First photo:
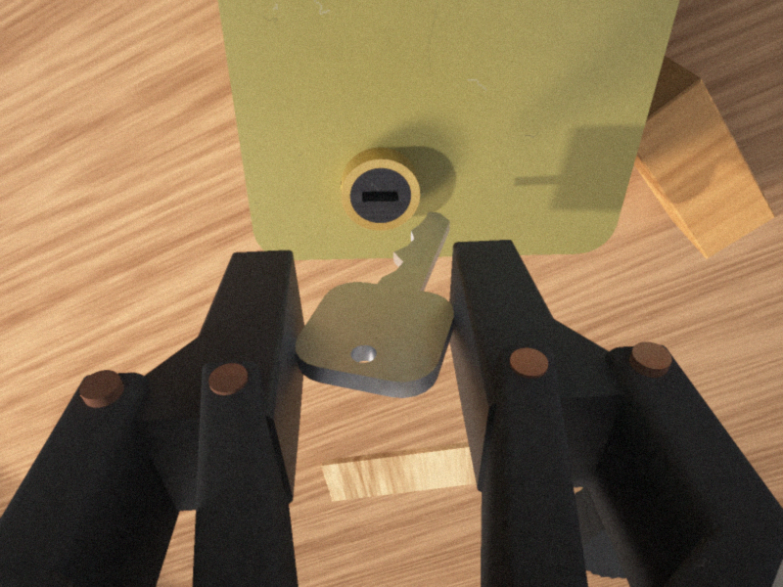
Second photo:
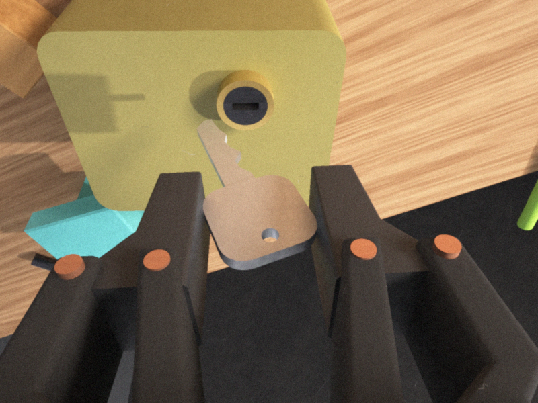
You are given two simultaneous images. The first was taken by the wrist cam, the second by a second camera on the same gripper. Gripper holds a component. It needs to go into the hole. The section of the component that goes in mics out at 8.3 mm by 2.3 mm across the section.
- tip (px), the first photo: (434, 216)
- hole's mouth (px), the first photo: (380, 196)
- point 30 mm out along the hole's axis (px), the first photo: (387, 269)
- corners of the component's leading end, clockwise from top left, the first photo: (428, 211), (439, 212), (439, 222), (428, 220)
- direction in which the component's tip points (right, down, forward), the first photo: [0.28, -0.57, 0.77]
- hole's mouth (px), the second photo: (245, 106)
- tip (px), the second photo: (207, 123)
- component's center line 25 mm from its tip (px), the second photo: (235, 174)
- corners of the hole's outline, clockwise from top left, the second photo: (231, 103), (258, 102), (258, 109), (232, 110)
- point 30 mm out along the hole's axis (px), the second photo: (246, 167)
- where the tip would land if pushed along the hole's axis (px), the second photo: (209, 106)
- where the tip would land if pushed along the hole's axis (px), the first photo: (429, 196)

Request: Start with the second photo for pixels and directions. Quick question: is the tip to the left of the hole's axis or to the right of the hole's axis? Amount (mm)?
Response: 11.4 mm left

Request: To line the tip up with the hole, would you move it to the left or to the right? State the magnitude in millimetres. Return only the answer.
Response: 11.4 mm right

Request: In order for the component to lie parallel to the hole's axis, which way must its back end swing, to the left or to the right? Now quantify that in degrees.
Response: 19.5 degrees left

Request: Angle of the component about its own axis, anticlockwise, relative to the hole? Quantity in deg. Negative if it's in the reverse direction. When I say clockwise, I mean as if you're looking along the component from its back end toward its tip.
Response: 1.8
